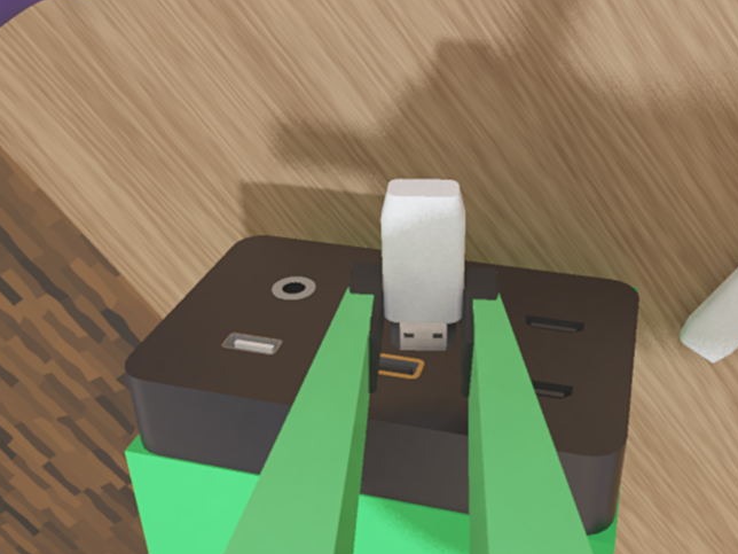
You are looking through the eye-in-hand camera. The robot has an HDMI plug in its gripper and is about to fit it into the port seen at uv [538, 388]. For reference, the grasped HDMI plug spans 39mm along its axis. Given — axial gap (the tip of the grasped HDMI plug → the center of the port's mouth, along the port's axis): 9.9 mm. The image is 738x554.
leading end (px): (423, 344)
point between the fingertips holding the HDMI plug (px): (423, 293)
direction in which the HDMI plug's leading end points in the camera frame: [-0.01, 0.82, 0.57]
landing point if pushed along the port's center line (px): (423, 380)
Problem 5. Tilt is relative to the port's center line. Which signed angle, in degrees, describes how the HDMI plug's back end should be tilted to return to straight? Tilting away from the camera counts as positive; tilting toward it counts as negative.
+4.3°
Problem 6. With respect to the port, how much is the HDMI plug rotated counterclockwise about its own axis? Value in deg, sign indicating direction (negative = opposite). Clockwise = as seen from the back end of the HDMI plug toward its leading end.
13.2
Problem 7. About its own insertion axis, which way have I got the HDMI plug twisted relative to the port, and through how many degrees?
Counterclockwise, through 13.2 degrees.
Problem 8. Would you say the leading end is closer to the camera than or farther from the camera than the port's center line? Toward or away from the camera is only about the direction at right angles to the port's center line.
farther
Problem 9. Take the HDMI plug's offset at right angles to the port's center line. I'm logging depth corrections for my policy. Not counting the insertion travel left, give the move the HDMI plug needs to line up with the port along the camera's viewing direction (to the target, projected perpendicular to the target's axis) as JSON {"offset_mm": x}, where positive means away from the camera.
{"offset_mm": -1}
